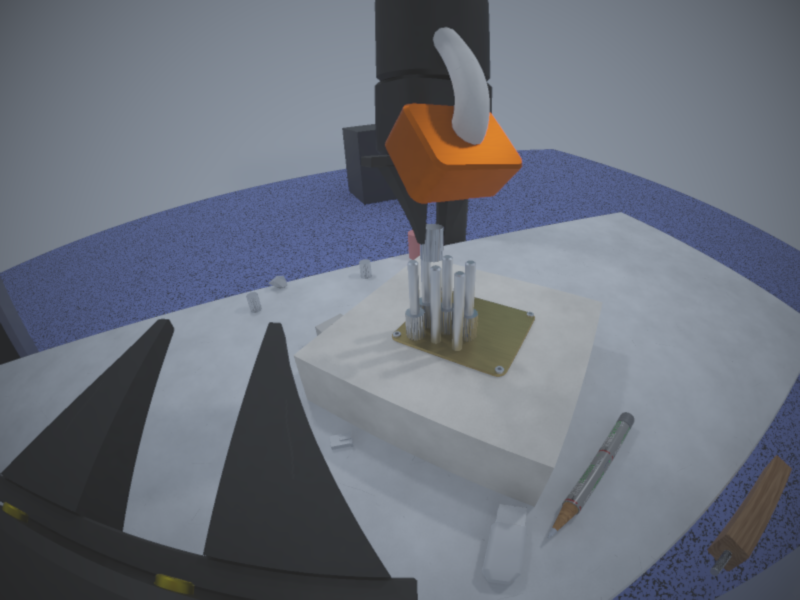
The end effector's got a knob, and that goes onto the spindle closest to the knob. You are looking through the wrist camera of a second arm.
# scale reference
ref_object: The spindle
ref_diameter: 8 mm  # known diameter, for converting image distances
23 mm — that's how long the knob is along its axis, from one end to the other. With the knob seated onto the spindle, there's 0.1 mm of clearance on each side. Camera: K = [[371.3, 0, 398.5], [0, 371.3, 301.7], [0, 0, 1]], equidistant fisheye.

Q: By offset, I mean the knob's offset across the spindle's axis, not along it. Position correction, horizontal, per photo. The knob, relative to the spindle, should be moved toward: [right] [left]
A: Right
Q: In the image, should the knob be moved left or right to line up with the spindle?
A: Right
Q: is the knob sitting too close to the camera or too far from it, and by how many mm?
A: too close to the camera, 3.0 mm
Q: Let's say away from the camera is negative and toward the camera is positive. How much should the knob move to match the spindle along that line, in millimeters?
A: -3.0 mm
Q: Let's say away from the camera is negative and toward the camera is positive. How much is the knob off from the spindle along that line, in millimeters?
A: +3.0 mm
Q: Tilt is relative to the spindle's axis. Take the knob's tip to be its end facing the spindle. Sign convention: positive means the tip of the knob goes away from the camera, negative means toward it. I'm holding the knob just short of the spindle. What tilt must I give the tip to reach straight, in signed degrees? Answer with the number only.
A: 6.5
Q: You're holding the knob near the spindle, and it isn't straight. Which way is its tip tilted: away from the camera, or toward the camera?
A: toward
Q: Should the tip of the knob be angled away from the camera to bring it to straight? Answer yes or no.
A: yes
